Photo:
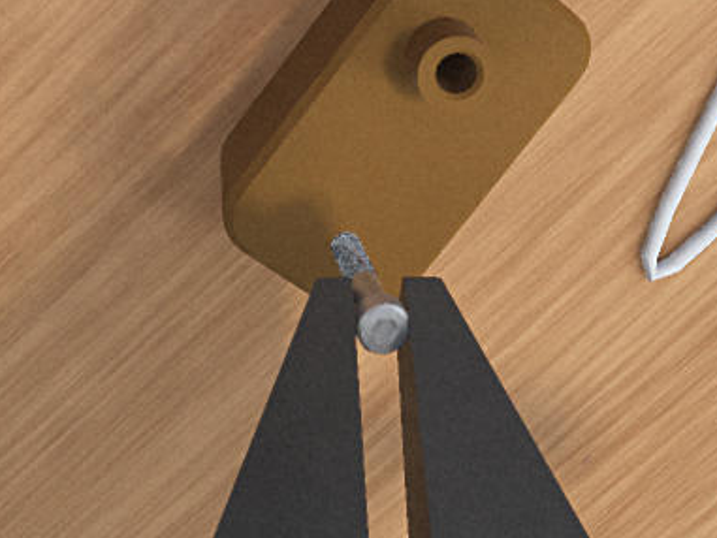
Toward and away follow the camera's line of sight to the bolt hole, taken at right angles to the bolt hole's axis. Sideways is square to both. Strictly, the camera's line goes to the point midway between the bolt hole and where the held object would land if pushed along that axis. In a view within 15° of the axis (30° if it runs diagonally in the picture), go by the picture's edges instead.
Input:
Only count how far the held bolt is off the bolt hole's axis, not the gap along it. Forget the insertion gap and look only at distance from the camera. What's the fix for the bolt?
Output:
Move it toward the camera.
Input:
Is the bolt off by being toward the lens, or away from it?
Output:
Away from the lens, 10.0 mm.
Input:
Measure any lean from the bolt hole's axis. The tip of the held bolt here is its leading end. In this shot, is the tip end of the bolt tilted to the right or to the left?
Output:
It's tilted to the left.
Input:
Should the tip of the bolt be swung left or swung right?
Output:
It should be swung right.
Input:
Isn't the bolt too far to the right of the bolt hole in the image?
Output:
No
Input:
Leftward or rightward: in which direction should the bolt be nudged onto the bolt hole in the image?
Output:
Rightward
